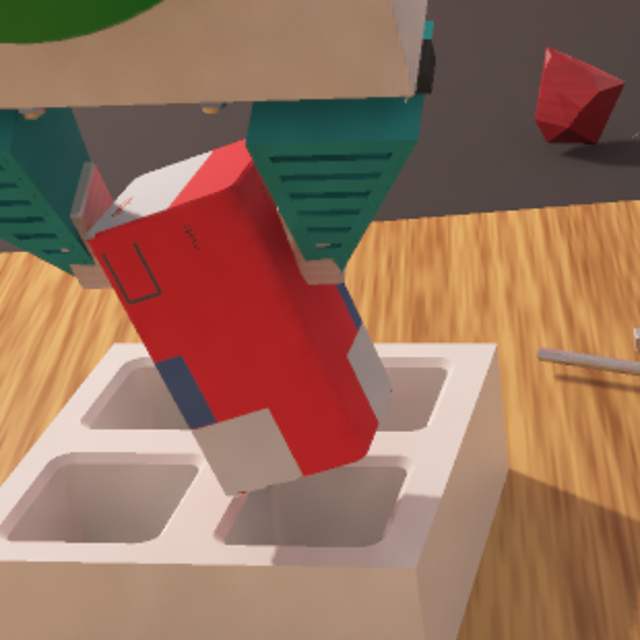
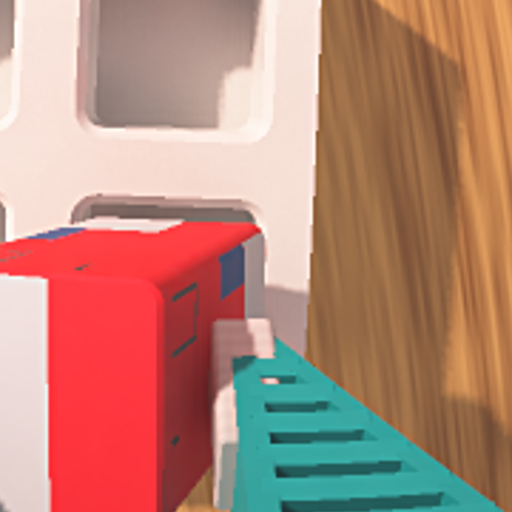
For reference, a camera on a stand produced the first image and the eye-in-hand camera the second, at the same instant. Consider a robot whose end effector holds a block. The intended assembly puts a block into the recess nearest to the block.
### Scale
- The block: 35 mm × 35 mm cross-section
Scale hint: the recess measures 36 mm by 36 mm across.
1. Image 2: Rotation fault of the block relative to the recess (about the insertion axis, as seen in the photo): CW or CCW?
CCW
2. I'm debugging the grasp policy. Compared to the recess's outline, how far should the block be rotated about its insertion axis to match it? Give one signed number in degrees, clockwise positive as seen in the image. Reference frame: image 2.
2°
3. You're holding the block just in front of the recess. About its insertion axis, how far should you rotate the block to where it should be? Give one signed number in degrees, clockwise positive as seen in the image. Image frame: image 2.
+2°
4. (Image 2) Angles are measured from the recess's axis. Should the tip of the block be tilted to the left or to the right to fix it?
The tip should be tilted to the left.
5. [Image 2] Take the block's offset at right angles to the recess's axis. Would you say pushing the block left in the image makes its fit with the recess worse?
No
